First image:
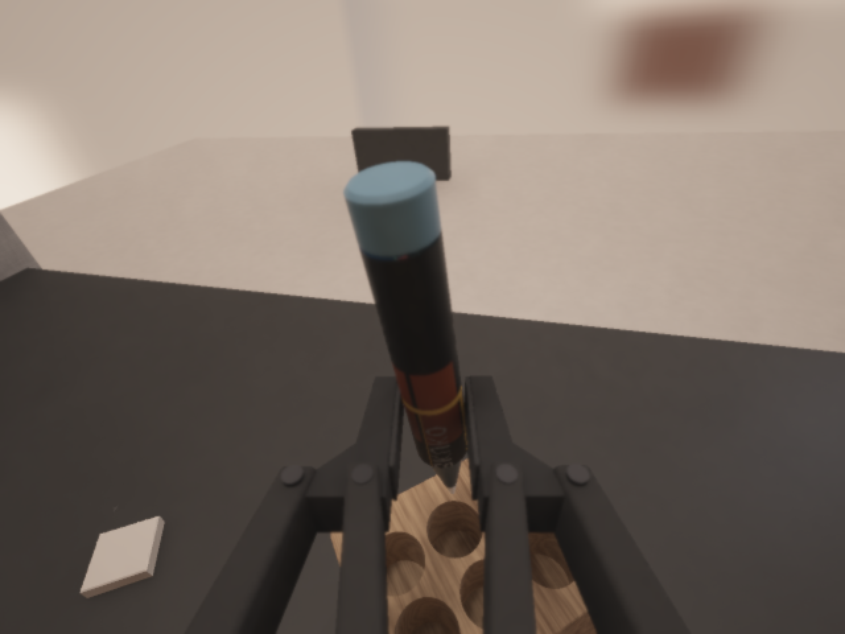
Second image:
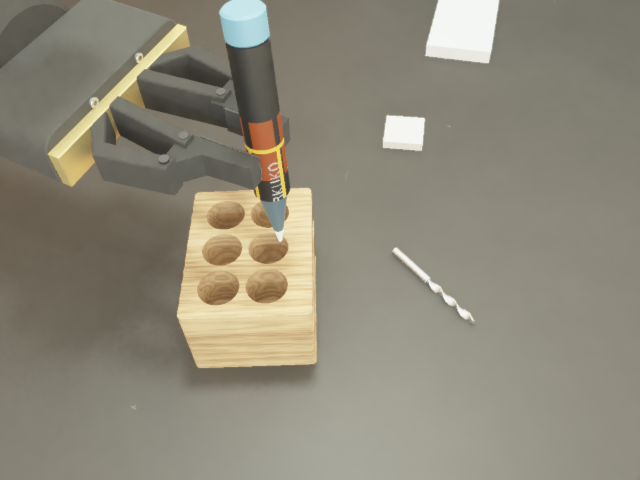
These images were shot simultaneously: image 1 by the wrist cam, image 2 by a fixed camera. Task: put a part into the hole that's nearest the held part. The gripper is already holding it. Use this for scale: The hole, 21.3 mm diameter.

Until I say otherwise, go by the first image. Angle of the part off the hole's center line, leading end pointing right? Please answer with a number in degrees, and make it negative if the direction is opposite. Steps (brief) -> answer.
Leading end at x=452, y=491
50 mm back along its center line: x=436, y=414
If it were straight, that would be at x=446, y=404
The difference has a component of 10.6 px left
At about 3.28 px/mm, that's 10.6 / 3.28 = 3.2 mm
Its rear end leans asin(3.2 / 50) = 4° that way, so its leading end points right
Answer: 4

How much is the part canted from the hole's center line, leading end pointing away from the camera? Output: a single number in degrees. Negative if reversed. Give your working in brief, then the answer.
If it were straight, the part would be seen about 29° from end-on
It's seen about 26° from end-on
Its rear end leans 29 - 26 = 3° towards the camera, so its leading end points away from the camera
Answer: 3

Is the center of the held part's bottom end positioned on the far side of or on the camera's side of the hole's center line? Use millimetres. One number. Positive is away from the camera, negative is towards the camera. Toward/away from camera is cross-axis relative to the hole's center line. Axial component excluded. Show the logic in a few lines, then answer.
The first image: leading end at x=452, y=491, hole at x=454, y=527
The second image: leading end at x=280, y=240, hole at x=268, y=247
Let g be the gap along the axis, d the offset away from the first image's camera, and s the offset to the right in the first image
s ≈ 0.2 mm
In the first image it looks 12.1 mm out along the axis: 0.43 g + 0.9 d = 12.1
In the second image it looks 2.9 mm out along the axis: 0.63 g - 0.45 d - 0.63 s = 2.9
Solving: g = 10.7 mm, d = 8.3 mm
Answer: 8.3

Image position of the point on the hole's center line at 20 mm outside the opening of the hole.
x=452, y=500

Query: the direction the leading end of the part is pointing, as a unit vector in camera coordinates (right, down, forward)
[0.14, 0.76, 0.64]

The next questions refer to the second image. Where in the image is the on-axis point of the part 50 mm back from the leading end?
x=267, y=163

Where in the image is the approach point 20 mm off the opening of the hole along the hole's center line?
x=264, y=222

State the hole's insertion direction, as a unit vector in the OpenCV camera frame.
[0.04, 0.64, 0.77]

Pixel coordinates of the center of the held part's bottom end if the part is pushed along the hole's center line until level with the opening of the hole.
x=282, y=253

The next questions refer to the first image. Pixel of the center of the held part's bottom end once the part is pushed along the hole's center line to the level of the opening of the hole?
x=453, y=506

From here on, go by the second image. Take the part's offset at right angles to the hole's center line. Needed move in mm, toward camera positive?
-4.9 mm

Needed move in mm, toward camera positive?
-4.9 mm
